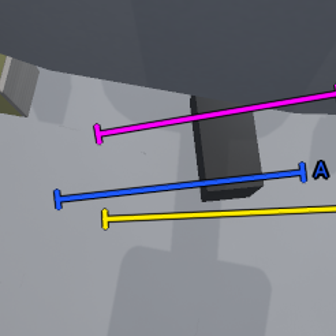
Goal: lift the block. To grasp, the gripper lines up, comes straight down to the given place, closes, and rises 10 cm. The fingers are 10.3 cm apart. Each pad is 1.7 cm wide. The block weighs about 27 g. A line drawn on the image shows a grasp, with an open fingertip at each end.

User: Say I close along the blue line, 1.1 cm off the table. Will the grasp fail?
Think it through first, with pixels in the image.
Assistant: Open fingertips: (57, 199) and (302, 172)
Way in: clear.
The fingers overlap it by 1.9 cm from their tips.
Width at the pads: 2.4 cm
Once gripped, the pads press on it about 5° from head-on.
Weight: about 27 g
Center of mass: (222, 139), 1.8 cm horizontally from the middle of where it's gripped
The pads can hold that.
Answer: No
